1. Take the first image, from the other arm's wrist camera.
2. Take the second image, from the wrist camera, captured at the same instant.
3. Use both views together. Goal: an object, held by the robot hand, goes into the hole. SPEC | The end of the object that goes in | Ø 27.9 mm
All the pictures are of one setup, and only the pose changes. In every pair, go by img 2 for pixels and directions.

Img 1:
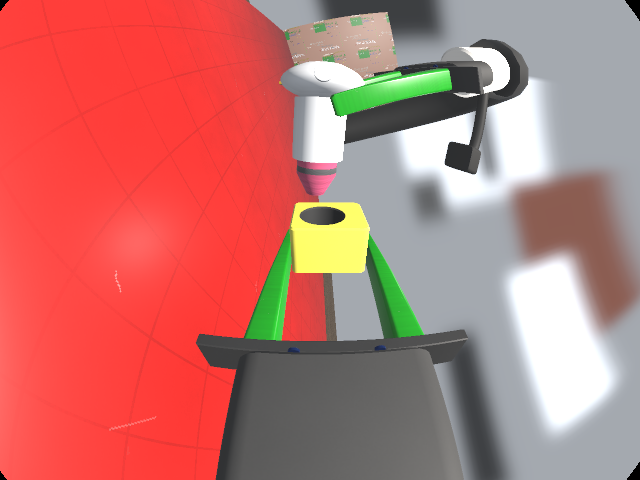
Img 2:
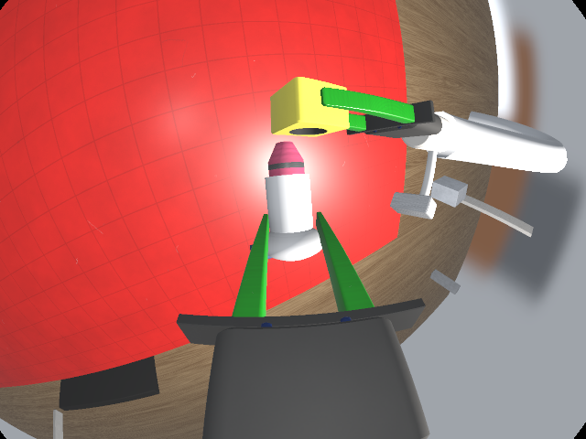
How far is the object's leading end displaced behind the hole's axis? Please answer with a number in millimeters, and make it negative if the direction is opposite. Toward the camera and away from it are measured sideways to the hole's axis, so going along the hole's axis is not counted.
-4.9
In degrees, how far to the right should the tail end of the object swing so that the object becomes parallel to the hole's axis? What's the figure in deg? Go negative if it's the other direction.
-3

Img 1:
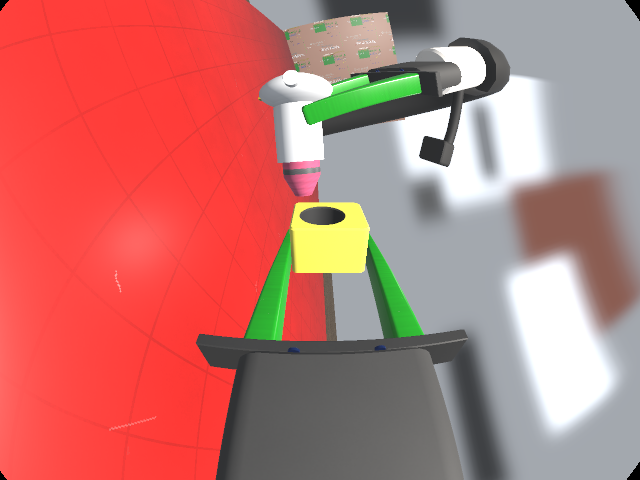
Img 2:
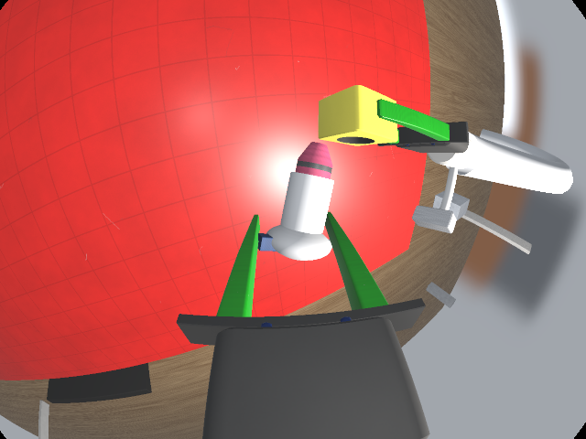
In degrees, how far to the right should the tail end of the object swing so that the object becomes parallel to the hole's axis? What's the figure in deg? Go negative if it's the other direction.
9

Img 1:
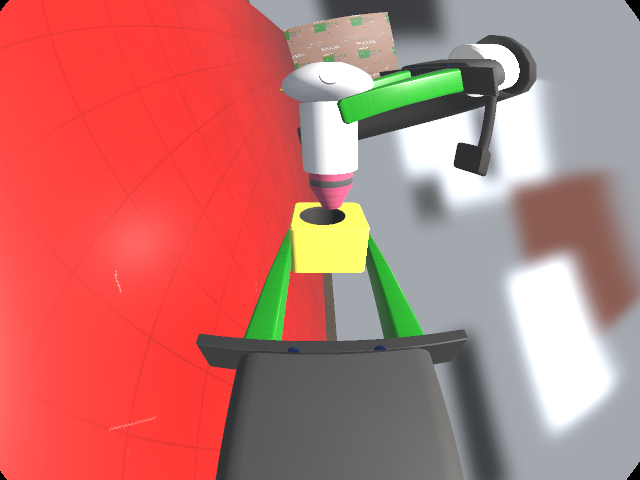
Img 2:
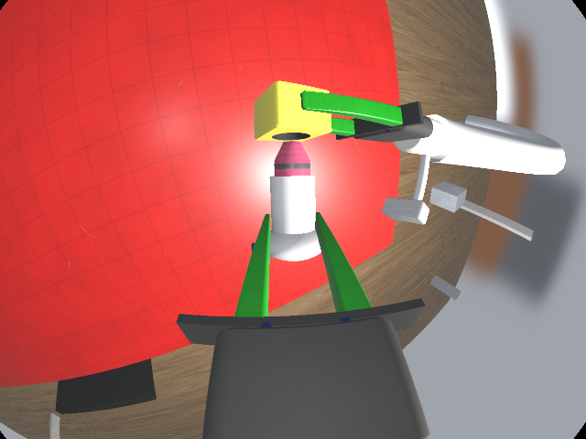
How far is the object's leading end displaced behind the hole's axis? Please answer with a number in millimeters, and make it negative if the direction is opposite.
-6.7
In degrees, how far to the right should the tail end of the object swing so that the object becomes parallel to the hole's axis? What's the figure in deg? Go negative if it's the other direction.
1
